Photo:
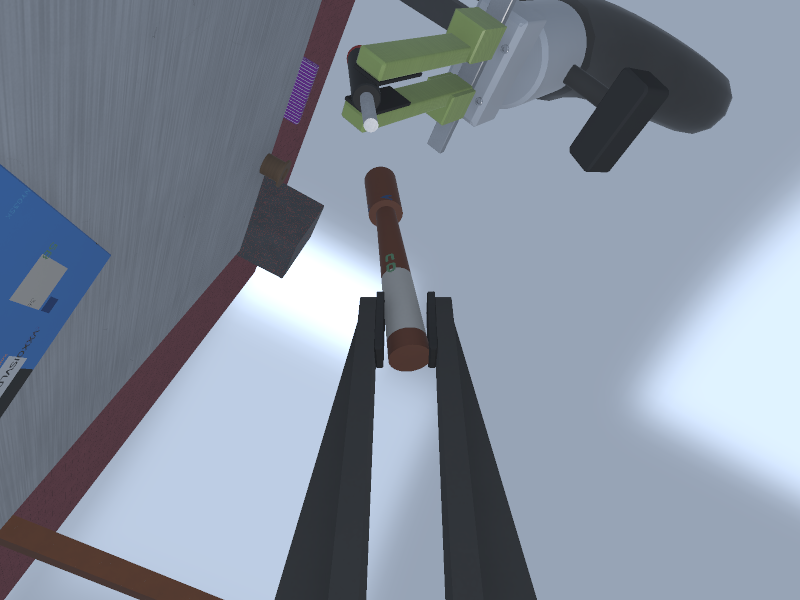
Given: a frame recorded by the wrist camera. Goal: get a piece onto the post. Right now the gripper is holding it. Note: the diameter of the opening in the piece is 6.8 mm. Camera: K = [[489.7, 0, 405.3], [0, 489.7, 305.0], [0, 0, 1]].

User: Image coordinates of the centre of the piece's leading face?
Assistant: (380, 180)

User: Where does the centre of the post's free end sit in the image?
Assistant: (370, 125)

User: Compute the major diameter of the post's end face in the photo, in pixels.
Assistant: 15 px

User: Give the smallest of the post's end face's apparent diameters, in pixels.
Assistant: 14 px

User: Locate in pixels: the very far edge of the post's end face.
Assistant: (372, 132)

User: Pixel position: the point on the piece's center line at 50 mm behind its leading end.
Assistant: (395, 271)

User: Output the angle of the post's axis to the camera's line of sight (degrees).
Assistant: 26 degrees

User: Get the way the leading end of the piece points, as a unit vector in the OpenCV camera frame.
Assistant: [-0.13, -0.72, 0.68]

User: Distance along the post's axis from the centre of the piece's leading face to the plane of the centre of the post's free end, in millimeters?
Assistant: 42.9 mm

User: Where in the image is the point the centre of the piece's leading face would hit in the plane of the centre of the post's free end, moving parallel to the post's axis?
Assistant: (370, 125)

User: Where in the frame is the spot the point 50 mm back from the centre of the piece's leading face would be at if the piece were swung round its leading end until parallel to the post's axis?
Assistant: (395, 271)
